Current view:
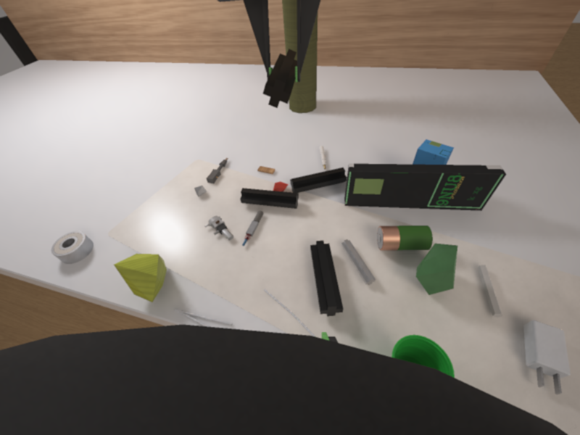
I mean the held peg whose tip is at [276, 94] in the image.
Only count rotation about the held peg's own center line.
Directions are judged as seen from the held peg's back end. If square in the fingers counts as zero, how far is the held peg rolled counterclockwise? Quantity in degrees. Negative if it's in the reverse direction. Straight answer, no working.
23
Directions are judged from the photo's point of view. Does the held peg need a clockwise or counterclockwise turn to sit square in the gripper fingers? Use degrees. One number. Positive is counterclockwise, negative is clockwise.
23
